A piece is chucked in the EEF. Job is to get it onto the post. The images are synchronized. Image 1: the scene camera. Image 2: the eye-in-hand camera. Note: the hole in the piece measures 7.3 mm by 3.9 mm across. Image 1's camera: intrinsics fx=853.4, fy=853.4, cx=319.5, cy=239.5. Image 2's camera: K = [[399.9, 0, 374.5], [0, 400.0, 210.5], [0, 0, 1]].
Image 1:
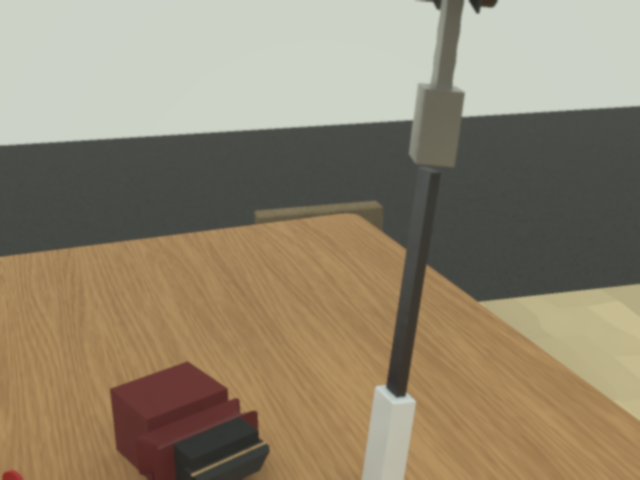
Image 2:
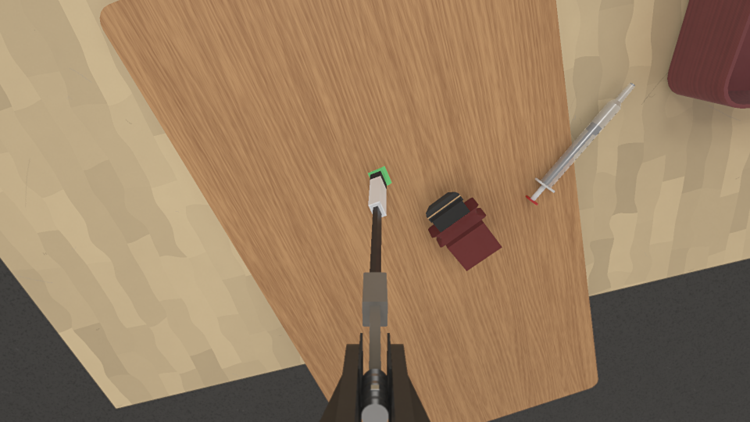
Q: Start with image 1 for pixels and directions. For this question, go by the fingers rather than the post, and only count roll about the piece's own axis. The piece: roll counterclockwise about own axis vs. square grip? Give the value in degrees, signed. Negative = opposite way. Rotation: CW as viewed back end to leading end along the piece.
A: 0

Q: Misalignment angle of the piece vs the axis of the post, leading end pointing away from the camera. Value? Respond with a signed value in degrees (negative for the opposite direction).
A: 1

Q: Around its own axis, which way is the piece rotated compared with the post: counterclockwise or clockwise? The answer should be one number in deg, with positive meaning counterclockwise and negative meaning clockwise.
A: -22

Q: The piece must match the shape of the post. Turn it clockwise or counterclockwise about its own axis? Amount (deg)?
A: 22° counterclockwise

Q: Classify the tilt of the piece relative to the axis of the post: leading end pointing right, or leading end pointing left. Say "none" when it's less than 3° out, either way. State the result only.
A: none

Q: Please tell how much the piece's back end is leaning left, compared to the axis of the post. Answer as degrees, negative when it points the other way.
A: 1

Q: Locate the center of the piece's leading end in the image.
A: [431, 160]

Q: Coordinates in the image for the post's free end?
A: [429, 169]

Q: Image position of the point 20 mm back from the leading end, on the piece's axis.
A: [440, 89]

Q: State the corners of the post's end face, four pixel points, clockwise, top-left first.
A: [418, 167], [428, 167], [441, 172], [430, 172]

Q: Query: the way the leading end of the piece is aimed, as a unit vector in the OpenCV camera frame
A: [-0.09, 0.95, 0.29]

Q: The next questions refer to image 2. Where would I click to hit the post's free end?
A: [375, 280]

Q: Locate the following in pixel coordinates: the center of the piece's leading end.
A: [375, 284]

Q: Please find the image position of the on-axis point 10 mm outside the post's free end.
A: [374, 294]

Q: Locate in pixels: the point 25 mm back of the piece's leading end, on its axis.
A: [375, 321]

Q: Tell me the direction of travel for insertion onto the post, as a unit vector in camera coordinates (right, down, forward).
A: [0.02, -0.49, 0.87]

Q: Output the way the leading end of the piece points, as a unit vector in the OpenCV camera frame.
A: [0.00, -0.48, 0.88]

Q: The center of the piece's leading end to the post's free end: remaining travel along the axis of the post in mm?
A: 2.6 mm

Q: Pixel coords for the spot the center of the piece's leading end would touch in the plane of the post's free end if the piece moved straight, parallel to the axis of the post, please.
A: [375, 280]

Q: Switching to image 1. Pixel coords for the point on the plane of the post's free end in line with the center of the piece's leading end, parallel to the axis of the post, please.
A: [429, 169]

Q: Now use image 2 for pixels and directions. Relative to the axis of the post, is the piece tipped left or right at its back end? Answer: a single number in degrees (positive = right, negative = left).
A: 1
